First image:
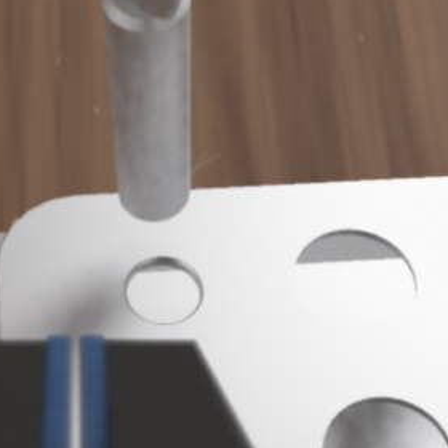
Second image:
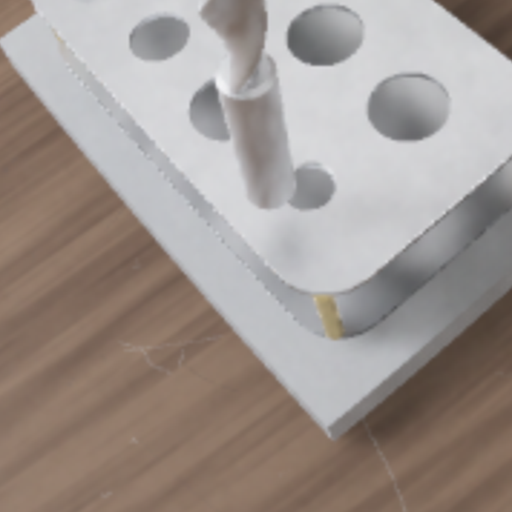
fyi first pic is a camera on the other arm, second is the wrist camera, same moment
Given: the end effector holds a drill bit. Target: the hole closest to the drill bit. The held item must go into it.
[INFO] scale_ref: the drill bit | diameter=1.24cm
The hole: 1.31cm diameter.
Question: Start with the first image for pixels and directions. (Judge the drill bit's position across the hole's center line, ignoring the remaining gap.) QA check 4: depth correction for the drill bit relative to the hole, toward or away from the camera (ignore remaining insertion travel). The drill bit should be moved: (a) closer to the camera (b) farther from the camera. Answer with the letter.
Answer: a
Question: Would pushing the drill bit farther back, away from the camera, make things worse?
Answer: Yes
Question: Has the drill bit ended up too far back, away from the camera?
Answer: Yes
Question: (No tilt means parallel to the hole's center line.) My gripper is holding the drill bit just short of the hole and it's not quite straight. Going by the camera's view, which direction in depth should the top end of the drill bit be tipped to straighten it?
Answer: Away from the camera
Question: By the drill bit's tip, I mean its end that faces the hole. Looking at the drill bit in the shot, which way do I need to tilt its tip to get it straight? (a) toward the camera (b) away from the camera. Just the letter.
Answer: a
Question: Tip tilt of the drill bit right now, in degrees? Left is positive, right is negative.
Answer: -4.2°
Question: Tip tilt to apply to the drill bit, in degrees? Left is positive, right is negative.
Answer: +4.2°
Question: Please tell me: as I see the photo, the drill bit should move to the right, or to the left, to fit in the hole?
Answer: To the right
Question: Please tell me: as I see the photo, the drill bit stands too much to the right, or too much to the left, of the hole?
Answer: Too much to the left
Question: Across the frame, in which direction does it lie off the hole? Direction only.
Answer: left
